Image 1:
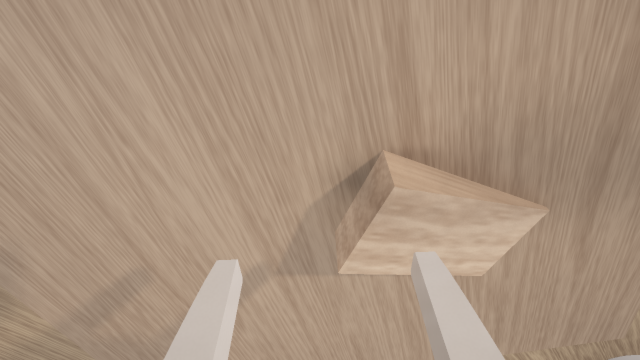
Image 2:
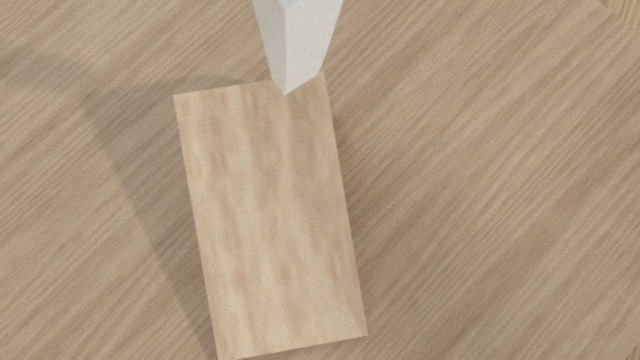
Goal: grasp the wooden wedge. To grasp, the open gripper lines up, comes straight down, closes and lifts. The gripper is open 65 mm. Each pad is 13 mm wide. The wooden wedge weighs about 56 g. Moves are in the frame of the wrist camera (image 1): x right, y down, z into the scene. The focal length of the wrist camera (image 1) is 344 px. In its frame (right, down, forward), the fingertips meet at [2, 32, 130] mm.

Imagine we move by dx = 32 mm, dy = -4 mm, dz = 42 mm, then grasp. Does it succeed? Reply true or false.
false

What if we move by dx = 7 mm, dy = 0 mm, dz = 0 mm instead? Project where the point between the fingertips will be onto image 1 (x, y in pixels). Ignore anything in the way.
[343, 265]

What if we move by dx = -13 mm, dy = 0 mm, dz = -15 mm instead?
[287, 276]

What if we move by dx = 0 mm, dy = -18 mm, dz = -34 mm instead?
[328, 230]

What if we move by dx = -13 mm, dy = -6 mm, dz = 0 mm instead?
[290, 250]
